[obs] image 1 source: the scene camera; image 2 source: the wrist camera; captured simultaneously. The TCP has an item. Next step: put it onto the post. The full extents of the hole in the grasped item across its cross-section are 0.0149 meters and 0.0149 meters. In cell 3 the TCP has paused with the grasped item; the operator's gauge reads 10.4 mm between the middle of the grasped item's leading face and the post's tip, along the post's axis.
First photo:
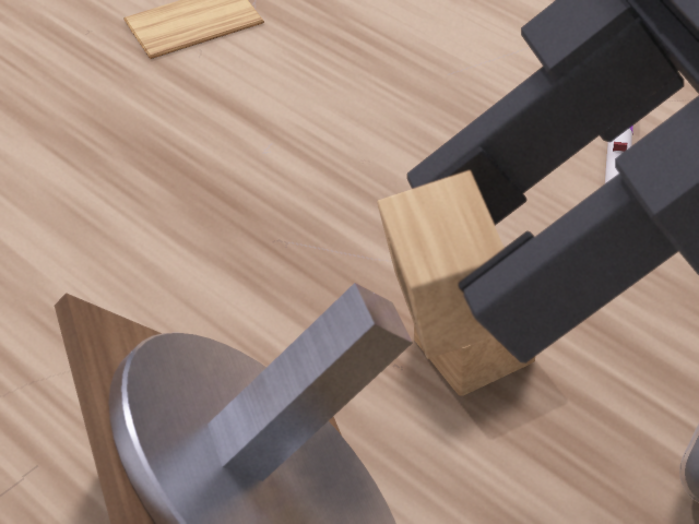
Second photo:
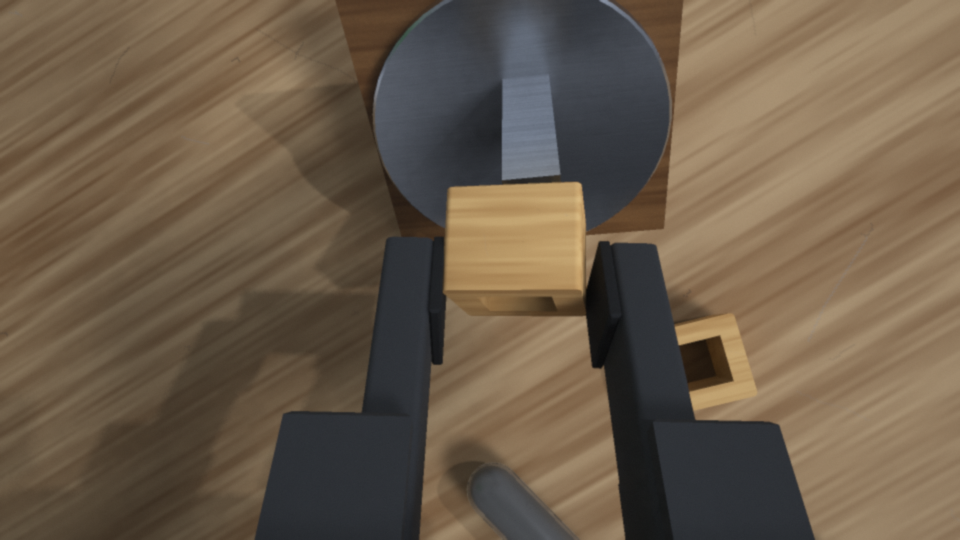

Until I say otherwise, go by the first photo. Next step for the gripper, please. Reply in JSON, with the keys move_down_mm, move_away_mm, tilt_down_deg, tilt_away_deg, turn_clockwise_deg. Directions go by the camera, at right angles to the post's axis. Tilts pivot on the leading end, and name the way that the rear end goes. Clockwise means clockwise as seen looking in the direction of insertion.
{"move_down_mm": 2.4, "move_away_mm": 6.1, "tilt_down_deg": -25, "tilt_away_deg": -22, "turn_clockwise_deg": 3}
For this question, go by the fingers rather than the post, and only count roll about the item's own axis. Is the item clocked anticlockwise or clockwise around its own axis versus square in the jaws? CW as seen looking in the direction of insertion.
Anticlockwise
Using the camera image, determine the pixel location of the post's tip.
[383, 312]
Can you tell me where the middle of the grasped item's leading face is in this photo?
[402, 280]
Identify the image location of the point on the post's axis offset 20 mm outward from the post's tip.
[446, 254]
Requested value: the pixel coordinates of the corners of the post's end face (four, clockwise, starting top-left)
[354, 282], [392, 302], [412, 342], [374, 323]
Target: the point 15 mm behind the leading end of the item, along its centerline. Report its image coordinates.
[467, 259]
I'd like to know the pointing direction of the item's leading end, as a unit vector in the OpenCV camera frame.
[-0.95, 0.31, -0.02]
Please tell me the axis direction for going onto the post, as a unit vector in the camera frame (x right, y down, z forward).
[-0.68, 0.66, 0.33]
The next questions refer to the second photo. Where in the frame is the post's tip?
[533, 201]
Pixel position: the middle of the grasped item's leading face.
[521, 207]
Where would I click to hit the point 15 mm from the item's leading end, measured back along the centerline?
[519, 274]
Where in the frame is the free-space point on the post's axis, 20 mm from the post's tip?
[536, 257]
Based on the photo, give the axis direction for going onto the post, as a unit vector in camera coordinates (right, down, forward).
[0.03, -0.68, 0.74]
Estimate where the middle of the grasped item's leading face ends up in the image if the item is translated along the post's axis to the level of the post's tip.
[520, 180]
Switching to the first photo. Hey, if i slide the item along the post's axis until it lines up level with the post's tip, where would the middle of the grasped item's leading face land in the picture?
[369, 311]
